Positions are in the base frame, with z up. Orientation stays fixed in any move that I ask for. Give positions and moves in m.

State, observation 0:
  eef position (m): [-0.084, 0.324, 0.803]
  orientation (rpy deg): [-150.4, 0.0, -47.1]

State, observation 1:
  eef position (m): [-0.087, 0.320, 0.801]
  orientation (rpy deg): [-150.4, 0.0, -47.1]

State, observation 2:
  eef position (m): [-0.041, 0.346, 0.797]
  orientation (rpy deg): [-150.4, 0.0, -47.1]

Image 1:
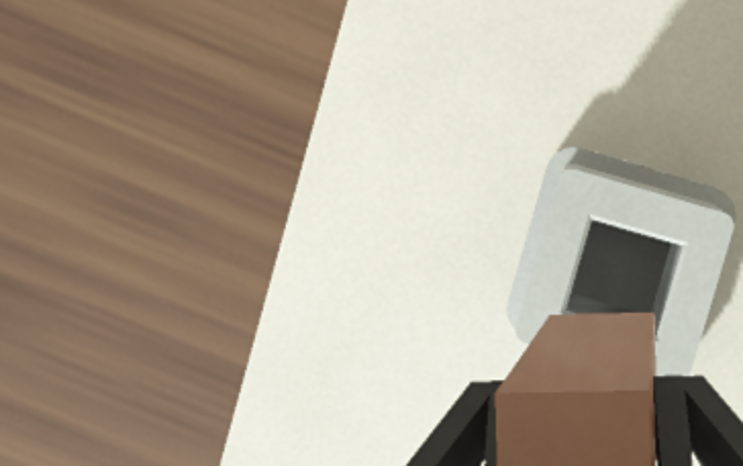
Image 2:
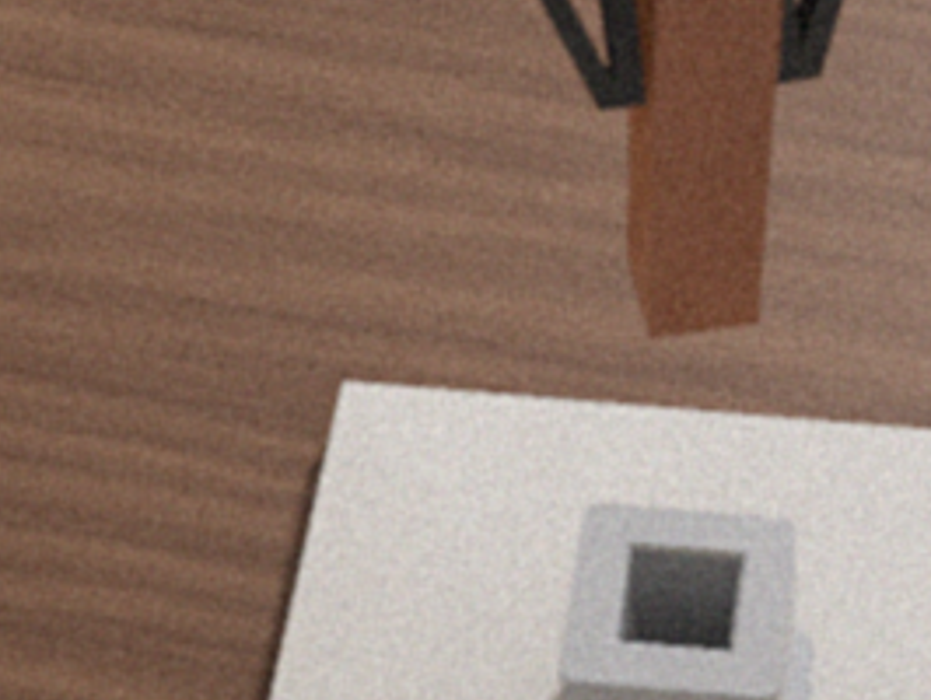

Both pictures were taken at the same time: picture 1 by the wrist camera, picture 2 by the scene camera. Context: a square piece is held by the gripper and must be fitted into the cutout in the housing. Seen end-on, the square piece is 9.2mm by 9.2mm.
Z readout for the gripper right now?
0.797
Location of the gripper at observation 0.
[-0.084, 0.324, 0.803]
